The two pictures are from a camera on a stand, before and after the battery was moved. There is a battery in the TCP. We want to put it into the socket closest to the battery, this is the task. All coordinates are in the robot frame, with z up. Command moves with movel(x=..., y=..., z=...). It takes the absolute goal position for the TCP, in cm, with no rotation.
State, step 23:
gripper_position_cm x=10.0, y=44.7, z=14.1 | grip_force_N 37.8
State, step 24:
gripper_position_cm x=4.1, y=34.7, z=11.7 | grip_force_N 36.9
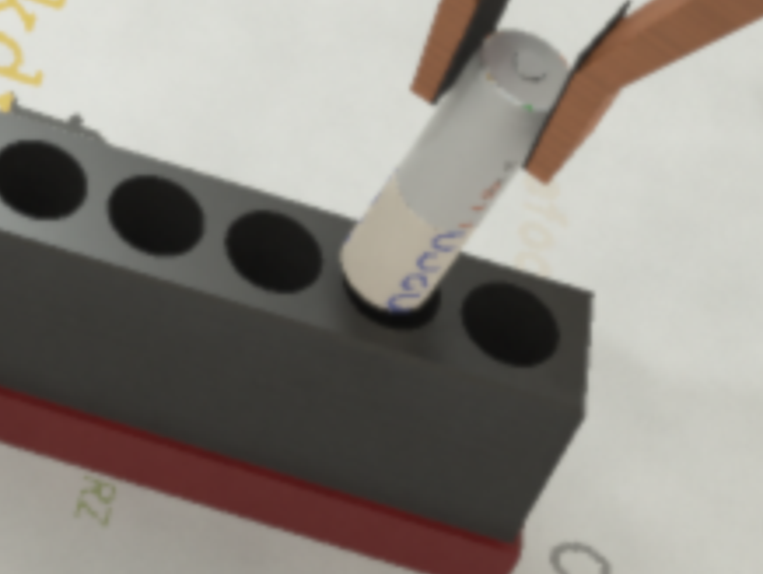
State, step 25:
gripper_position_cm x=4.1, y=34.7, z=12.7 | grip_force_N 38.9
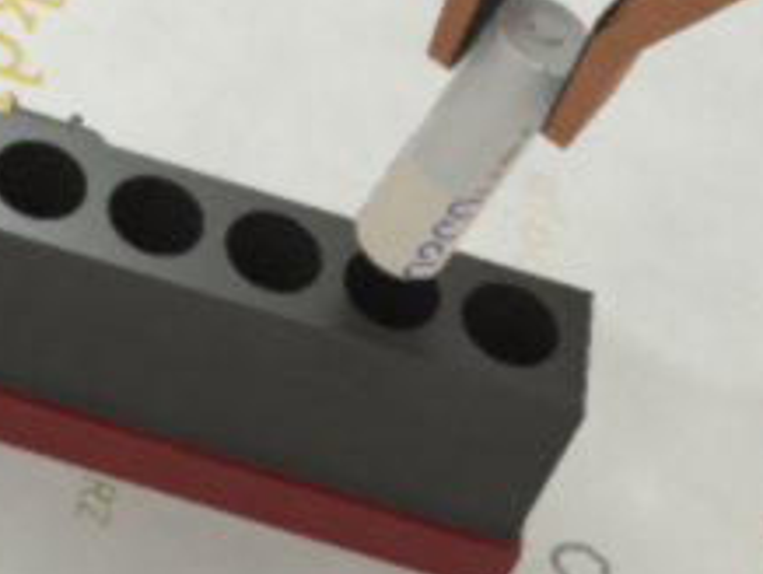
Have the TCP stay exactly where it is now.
movel(x=4.1, y=34.7, z=12.7)
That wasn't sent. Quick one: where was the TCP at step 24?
x=4.1, y=34.7, z=11.7
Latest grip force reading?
38.9 N
